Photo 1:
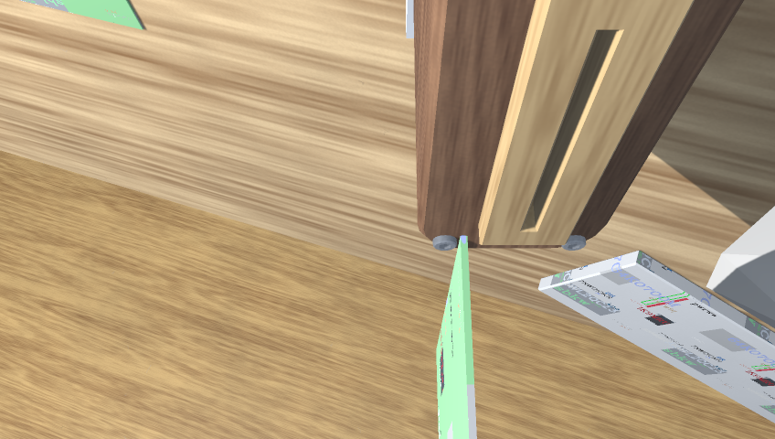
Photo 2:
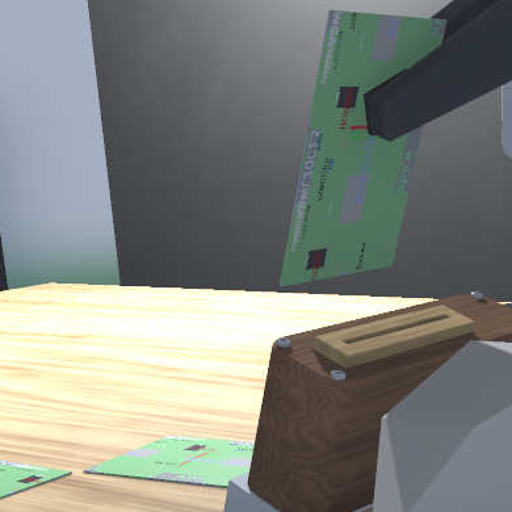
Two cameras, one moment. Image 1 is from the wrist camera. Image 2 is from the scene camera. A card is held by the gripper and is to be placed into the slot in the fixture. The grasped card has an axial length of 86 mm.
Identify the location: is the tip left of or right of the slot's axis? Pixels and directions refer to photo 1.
left
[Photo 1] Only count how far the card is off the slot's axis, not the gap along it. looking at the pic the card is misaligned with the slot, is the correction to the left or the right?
to the right
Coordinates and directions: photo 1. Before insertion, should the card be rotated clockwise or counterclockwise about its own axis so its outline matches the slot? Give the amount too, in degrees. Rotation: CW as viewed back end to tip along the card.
0.0 degrees
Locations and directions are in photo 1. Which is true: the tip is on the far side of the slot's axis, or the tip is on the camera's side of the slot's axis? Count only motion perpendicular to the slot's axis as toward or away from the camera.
far side
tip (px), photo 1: (448, 303)
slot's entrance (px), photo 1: (560, 153)
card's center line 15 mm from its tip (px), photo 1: (452, 397)
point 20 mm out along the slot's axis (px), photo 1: (574, 282)
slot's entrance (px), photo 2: (399, 328)
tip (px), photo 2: (338, 275)
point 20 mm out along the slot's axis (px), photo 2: (411, 275)
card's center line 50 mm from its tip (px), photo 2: (368, 130)
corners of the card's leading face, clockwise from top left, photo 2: (282, 285), (387, 265), (389, 266), (284, 286)
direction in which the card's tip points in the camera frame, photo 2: [-0.24, 0.88, 0.41]
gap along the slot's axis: 16 mm
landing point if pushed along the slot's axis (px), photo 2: (330, 319)
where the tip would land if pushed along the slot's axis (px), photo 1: (445, 210)
